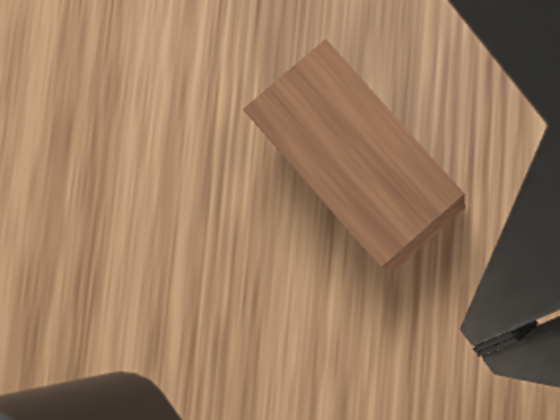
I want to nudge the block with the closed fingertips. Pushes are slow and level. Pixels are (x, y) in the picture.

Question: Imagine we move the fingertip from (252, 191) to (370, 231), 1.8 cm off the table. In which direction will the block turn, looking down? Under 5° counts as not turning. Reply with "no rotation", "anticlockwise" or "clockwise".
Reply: anticlockwise
